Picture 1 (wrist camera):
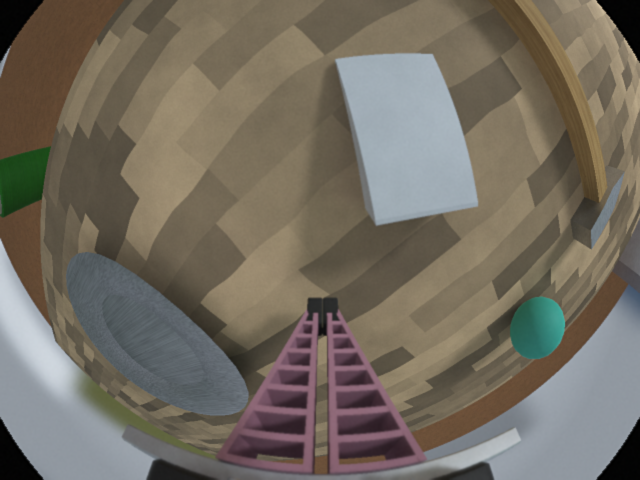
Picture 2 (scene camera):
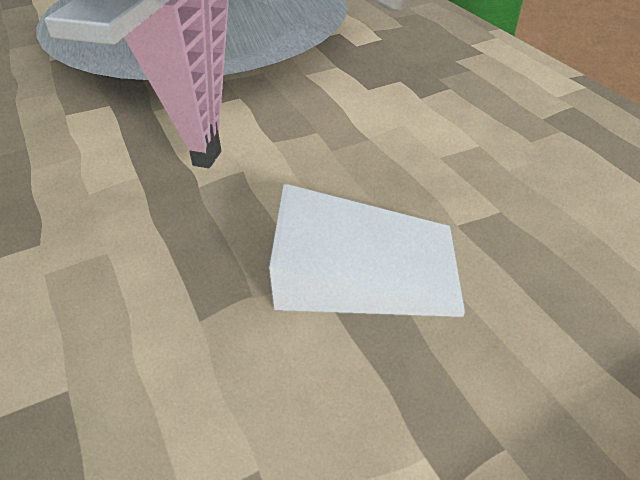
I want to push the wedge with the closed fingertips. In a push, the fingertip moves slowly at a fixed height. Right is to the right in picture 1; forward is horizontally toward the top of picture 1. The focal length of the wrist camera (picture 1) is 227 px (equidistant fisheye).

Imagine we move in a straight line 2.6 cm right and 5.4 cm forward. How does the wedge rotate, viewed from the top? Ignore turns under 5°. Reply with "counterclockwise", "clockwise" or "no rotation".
no rotation
